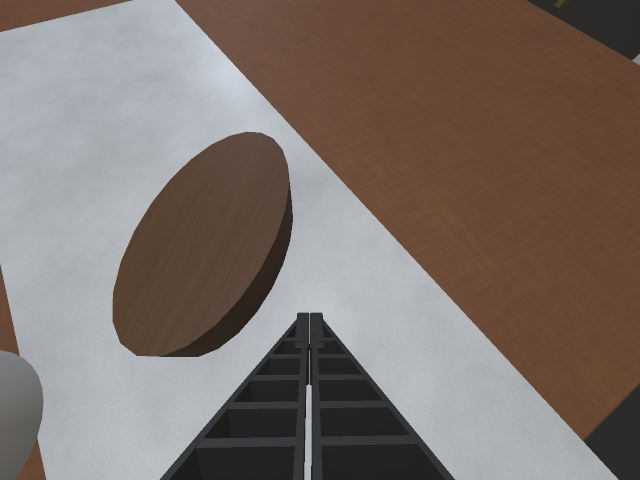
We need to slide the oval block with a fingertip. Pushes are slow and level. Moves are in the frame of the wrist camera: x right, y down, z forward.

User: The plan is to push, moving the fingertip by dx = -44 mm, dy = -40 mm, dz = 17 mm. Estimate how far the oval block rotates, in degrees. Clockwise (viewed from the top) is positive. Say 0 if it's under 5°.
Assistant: 0
